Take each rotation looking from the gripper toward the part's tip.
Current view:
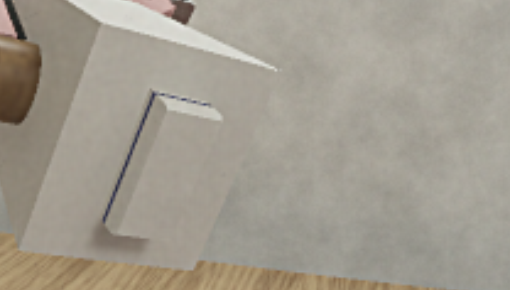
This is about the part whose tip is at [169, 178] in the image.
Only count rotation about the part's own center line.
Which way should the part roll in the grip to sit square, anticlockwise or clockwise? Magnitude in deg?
Clockwise, 2°
